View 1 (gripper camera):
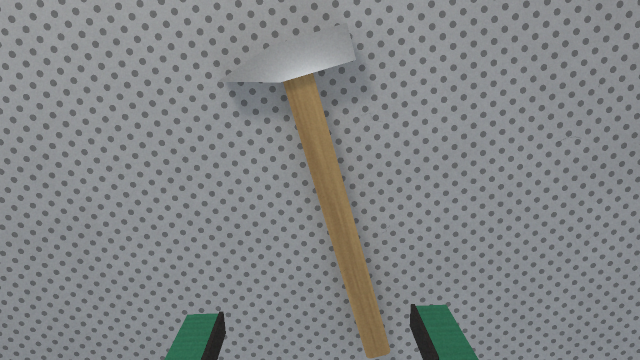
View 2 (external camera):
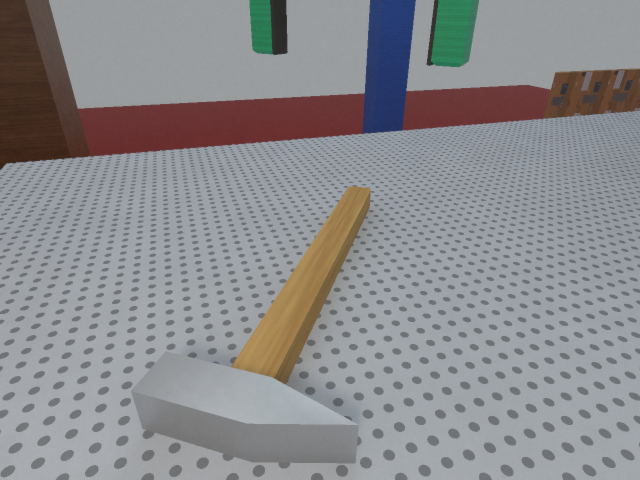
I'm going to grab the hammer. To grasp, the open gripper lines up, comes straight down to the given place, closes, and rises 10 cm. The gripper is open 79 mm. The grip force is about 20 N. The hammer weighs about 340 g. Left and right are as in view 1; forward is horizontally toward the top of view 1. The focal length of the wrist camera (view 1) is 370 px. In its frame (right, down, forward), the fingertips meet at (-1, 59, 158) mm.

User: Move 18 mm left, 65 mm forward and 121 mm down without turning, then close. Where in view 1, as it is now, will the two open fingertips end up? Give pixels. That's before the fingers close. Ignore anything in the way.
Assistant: (230, 128) and (345, 125)

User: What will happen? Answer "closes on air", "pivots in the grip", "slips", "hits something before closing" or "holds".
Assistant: holds
